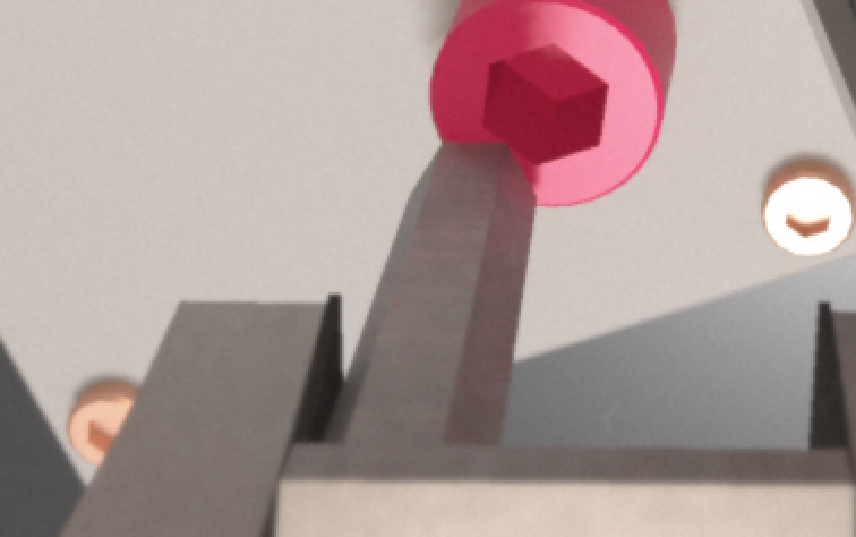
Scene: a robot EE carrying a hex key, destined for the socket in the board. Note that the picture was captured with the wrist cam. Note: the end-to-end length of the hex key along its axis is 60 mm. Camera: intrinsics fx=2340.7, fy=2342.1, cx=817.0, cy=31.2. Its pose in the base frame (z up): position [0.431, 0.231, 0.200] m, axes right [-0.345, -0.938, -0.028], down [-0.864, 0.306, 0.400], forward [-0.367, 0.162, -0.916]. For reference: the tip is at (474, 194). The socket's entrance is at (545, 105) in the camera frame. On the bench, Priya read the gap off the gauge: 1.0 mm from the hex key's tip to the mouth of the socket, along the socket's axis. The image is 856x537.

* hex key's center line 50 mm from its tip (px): (400, 491)
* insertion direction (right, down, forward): [0.03, -0.40, 0.92]
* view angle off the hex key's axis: 16°
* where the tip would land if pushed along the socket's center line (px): (476, 187)
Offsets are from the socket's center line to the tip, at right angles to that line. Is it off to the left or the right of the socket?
left
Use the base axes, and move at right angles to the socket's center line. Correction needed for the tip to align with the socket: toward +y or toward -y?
-y
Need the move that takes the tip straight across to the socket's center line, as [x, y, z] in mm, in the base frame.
[4.0, -6.6, 0.0]
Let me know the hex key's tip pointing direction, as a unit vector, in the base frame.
[-0.16, 0.17, -0.97]
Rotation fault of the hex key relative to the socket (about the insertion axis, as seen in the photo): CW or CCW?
CW
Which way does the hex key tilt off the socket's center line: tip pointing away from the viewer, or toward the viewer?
away
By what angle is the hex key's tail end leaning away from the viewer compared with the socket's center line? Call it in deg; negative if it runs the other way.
-13
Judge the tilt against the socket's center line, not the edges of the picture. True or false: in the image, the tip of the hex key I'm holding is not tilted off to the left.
False
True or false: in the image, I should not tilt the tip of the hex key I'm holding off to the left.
True
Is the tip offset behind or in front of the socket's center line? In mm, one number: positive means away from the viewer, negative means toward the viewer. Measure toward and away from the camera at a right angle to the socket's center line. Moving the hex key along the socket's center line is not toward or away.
7.3
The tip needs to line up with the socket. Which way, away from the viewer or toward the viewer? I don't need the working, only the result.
toward
